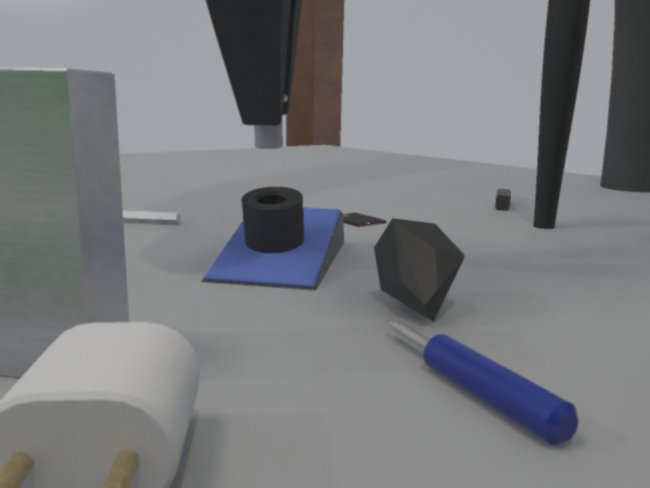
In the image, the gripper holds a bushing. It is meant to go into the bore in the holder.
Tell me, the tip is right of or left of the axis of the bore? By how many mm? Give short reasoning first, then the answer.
Tip at (269, 146), bore at (272, 197)
Gap along the axis ≈ 25.0 mm
Pushed straight in, it lands at (272, 197)
Its miss has a component of 0.1 px left
Scale that way ≈ 2.13 px/mm
Offset = 0.1 / 2.13 = 0.0 mm
Final answer: 0.0 mm

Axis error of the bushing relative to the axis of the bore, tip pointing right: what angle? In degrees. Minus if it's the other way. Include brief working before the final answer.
Tip at (269, 146)
10 mm back along its center line: (268, 123)
If it were straight, that would be at (267, 124)
The difference has a component of 0.6 px right
At about 2.25 px/mm, that's 0.6 / 2.25 = 0.3 mm
Its rear end leans asin(0.3 / 10) = 2° that way, so its tip points left
Final answer: -2

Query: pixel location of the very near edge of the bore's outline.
(272, 203)

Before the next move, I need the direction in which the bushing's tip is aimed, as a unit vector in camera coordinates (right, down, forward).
[0.00, 0.93, 0.36]
